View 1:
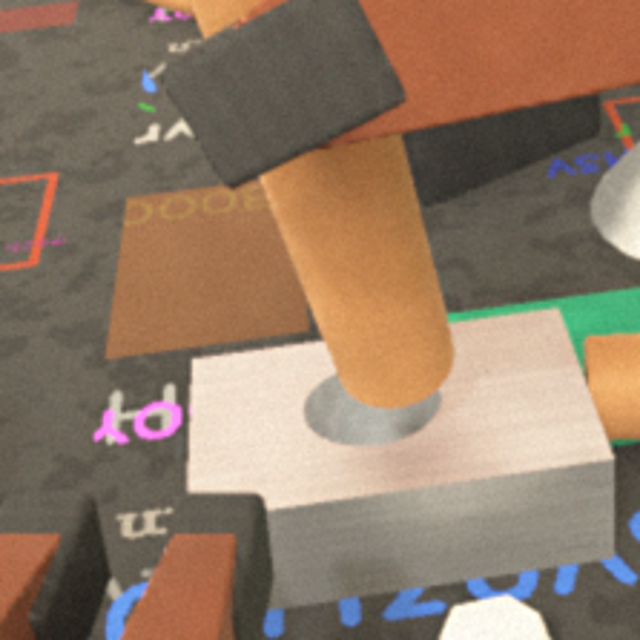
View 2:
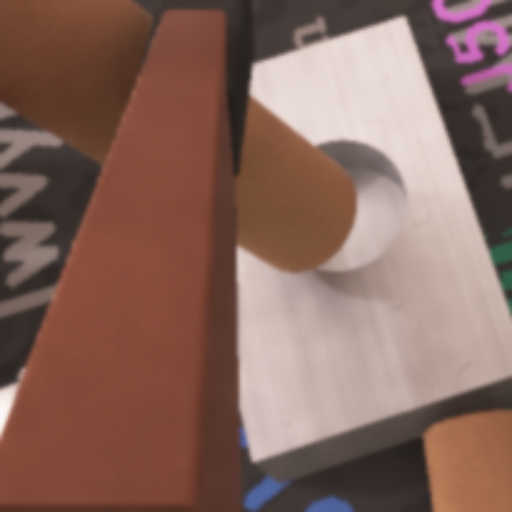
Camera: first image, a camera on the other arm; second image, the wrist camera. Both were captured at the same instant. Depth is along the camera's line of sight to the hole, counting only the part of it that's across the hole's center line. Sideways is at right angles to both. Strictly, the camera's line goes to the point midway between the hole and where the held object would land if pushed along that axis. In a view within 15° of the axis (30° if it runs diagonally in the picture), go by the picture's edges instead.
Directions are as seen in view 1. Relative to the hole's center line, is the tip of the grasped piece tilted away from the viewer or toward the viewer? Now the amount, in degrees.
18° away
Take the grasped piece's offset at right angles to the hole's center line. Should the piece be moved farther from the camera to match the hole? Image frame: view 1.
Yes
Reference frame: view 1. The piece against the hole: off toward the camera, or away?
toward the camera
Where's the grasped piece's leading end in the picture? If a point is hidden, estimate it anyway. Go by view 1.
(395, 358)
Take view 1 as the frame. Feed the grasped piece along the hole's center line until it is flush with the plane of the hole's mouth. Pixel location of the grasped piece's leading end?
(403, 417)
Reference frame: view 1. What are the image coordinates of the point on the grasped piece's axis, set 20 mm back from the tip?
(366, 267)
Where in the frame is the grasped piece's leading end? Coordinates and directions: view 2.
(304, 214)
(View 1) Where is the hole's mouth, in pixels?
(372, 403)
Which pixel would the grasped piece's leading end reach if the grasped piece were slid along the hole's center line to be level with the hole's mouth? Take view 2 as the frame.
(316, 238)
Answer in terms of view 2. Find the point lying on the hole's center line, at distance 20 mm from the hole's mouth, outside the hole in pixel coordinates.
(317, 152)
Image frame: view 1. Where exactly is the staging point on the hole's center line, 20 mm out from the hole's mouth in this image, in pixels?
(354, 288)
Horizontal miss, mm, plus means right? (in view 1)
4.4 mm
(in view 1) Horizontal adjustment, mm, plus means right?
-4.4 mm
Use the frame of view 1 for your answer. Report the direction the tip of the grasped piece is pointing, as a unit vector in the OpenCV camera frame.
[0.14, 0.47, 0.87]
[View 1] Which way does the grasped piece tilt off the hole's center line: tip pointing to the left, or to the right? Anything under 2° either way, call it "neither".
right
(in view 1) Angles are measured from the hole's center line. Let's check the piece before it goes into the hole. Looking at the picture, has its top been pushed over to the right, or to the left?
Left
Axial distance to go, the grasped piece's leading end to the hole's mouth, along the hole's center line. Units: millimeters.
10.5 mm
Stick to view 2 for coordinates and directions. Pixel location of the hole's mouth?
(338, 203)
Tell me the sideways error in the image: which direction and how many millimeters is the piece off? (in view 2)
Left, 5.3 mm
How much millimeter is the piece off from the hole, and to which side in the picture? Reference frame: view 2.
5.3 mm to the left
